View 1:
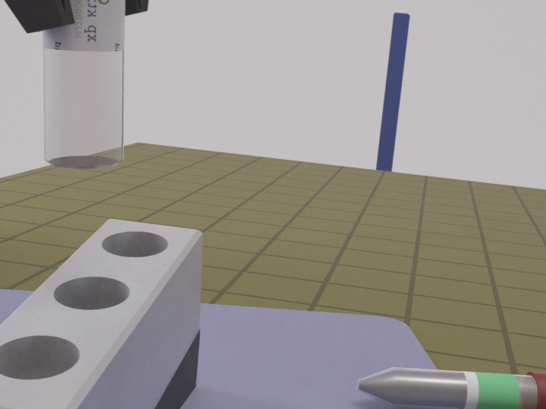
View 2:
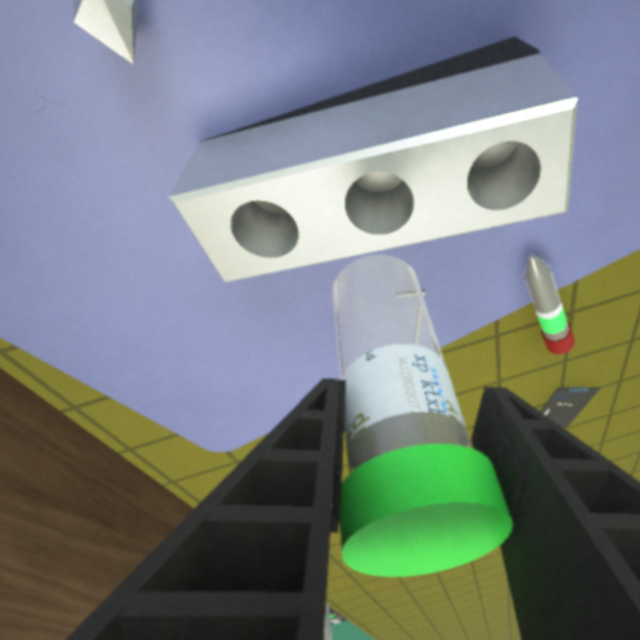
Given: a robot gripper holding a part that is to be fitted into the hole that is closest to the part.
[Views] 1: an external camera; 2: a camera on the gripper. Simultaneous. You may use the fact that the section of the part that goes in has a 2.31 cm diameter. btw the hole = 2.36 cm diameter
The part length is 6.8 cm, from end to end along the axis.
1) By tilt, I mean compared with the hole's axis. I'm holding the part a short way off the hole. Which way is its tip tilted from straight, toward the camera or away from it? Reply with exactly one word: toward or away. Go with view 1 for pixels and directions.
toward
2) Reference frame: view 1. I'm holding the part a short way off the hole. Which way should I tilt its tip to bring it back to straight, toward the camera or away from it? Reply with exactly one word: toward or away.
away
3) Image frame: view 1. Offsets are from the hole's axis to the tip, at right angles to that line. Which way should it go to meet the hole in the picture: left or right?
Right
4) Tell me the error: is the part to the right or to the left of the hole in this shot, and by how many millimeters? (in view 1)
To the left, 1.8 millimeters
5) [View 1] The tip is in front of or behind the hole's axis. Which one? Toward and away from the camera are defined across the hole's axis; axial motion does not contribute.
In front
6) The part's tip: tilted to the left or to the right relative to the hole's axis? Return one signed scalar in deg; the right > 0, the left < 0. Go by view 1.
-1
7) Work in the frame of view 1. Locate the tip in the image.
[84, 162]
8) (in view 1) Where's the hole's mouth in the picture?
[92, 292]
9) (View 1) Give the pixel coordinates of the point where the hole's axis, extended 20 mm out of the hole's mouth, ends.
[91, 234]
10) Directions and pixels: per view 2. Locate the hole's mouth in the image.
[379, 205]
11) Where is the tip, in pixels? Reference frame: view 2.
[375, 289]
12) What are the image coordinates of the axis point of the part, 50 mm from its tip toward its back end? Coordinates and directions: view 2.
[408, 449]
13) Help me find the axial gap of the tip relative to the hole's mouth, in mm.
43.7 mm
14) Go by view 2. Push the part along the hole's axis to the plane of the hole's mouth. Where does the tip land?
[373, 203]
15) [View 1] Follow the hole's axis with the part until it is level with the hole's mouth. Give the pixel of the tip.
[86, 294]
